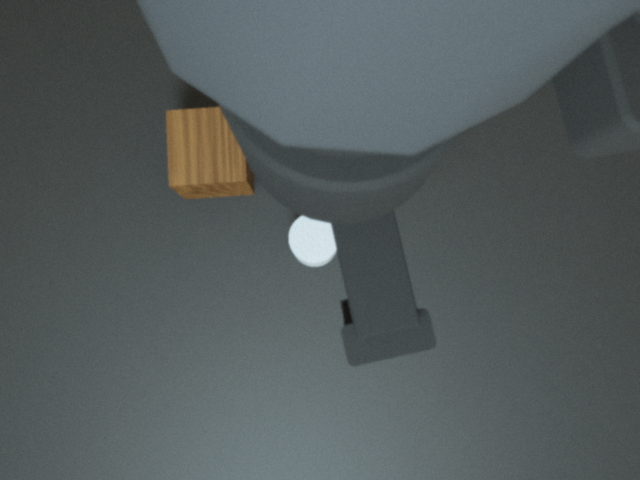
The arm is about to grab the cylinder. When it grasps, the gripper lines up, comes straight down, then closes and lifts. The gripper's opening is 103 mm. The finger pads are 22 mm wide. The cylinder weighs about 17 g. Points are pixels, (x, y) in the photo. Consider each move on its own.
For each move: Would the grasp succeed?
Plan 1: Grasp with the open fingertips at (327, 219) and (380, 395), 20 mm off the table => No
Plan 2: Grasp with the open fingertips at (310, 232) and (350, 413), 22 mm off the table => No
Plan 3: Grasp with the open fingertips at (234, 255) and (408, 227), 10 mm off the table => Yes
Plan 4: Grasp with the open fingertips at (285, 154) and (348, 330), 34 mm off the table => No
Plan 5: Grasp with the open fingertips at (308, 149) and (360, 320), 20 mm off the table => Yes
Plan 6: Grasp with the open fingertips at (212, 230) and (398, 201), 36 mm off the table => No
